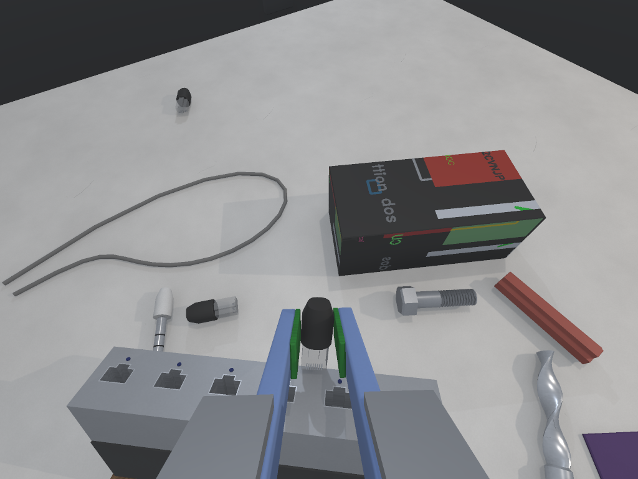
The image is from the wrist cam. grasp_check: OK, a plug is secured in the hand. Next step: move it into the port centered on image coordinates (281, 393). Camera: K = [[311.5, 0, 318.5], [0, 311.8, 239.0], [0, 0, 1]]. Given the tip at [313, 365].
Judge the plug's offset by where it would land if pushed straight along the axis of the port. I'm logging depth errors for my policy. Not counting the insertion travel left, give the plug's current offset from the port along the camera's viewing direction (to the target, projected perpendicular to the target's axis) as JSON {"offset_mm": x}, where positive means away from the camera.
{"offset_mm": 10.9}
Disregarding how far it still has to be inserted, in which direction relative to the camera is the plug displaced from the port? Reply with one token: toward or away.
away
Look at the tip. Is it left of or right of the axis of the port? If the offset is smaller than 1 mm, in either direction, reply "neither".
right
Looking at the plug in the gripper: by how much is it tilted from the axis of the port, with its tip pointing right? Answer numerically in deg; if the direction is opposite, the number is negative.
-3.8
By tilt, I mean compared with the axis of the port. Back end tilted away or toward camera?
away
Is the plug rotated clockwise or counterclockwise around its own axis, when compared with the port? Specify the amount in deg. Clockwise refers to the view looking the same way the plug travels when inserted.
counterclockwise, 7.1 degrees
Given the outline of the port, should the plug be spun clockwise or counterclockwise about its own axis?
clockwise
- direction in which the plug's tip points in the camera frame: [-0.08, 0.93, 0.37]
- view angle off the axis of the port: 31.8 degrees
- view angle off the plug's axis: 46.5 degrees
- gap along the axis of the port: 3.4 mm
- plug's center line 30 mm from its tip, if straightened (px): [314, 320]
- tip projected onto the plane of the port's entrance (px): [313, 369]
